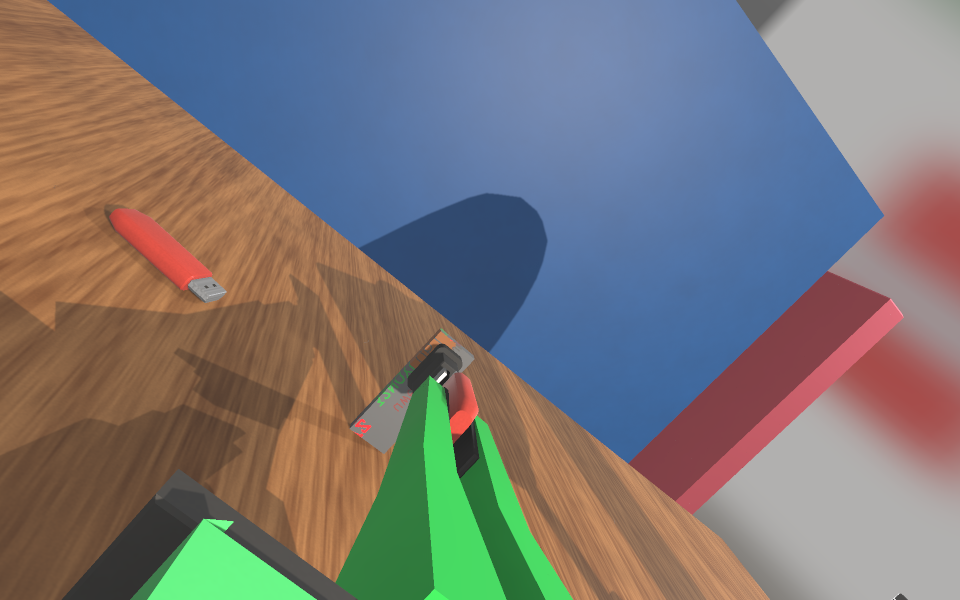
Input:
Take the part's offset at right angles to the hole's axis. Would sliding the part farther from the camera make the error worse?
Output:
No

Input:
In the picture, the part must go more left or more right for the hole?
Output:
More left

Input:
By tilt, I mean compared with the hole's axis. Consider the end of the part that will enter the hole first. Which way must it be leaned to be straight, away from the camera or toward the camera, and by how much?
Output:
Toward the camera, 10°

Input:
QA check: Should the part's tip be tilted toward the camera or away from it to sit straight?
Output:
The tip should be tilted 10° toward the camera.
